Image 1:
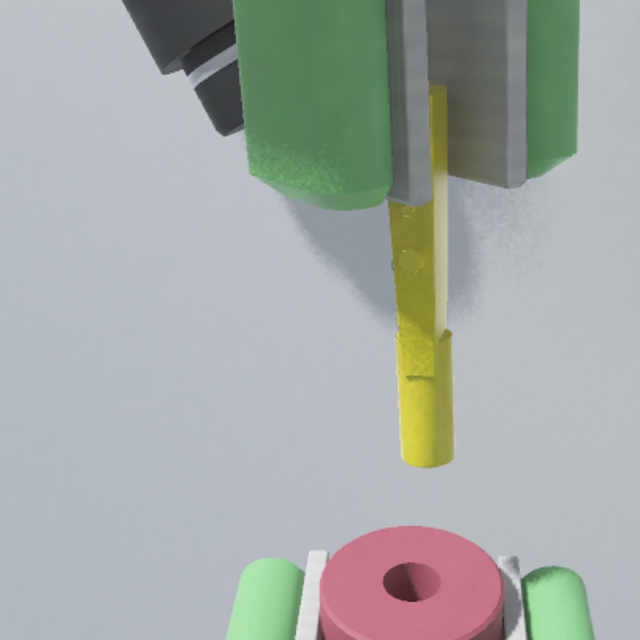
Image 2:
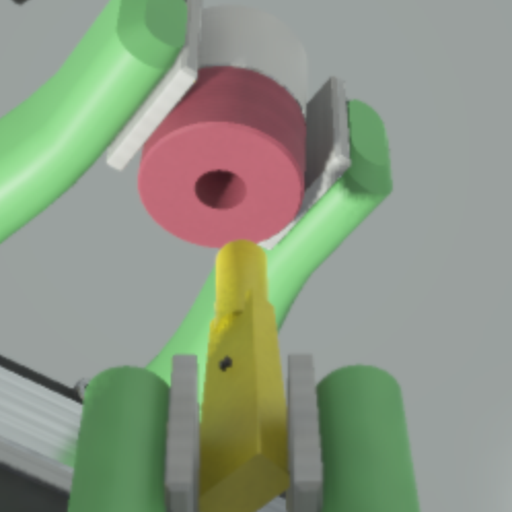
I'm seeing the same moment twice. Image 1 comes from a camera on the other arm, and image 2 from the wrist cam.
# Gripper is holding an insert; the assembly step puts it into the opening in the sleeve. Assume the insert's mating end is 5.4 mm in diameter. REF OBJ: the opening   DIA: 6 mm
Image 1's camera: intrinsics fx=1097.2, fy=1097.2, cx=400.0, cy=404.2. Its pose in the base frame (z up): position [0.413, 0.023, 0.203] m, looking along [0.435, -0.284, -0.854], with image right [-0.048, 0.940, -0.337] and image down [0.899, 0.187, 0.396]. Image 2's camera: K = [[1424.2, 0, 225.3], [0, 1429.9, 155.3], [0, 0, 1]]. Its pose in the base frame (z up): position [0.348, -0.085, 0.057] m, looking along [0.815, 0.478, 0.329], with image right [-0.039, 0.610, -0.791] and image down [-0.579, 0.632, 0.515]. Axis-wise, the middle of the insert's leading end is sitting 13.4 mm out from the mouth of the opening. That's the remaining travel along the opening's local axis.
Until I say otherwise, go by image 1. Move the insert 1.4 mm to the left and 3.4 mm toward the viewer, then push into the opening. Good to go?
Not yet. Swing the insert's rear end 3.0 degrees to the right and 10.1 degrees toward the viewer, pivoting on its tip. Then make that move, and slide it straight in.

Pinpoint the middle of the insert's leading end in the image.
[428, 456]

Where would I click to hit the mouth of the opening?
[411, 581]

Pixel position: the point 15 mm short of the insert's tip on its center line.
[422, 312]

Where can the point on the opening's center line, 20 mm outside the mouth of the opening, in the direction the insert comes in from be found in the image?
[414, 420]

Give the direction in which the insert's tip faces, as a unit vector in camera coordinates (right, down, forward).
[0.04, 0.92, 0.38]

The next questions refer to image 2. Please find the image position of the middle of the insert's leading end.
[241, 259]

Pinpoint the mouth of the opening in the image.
[220, 189]

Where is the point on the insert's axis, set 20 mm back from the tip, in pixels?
[242, 379]

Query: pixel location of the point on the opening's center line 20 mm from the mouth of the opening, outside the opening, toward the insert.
[208, 317]

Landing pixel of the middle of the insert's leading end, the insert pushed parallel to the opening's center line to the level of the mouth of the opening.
[248, 177]

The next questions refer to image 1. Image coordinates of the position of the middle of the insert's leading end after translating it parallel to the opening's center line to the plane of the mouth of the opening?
[426, 560]
